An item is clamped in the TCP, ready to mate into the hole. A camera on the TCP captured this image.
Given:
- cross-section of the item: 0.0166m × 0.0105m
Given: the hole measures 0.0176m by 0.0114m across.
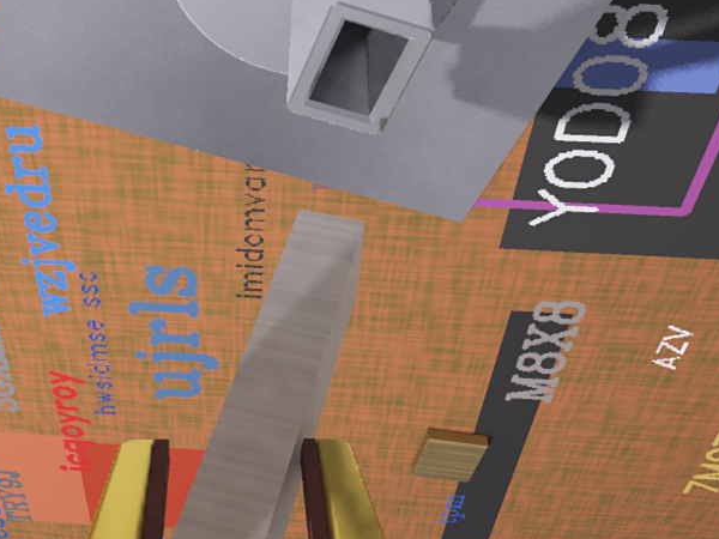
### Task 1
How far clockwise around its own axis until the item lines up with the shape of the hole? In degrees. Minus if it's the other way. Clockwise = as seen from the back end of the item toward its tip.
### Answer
18
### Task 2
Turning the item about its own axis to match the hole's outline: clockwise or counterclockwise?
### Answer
clockwise
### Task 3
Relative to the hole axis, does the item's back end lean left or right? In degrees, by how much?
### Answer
left, 12°
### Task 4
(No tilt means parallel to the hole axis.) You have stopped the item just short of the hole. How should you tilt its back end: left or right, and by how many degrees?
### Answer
Right, 12°
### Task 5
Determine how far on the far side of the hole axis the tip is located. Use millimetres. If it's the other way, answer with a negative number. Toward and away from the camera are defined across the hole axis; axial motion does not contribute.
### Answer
13.8
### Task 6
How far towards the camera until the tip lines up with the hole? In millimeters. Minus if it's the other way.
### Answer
13.8
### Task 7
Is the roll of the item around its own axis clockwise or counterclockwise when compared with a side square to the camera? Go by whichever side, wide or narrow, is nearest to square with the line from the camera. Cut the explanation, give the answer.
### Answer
counterclockwise
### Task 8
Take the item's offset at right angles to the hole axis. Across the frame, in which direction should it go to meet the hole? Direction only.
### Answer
right
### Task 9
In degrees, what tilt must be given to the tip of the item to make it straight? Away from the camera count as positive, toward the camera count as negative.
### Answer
-5°
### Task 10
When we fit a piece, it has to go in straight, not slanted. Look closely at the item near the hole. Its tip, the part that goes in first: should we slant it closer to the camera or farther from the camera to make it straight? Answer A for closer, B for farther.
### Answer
A
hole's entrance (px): (357, 73)
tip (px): (328, 253)
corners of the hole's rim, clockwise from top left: (345, 23), (409, 42), (369, 119), (308, 102)
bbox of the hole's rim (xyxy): [308, 23, 409, 119]
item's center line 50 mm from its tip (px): (241, 509)
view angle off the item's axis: 44°
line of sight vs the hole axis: 37°
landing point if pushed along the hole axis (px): (329, 135)
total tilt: 13°
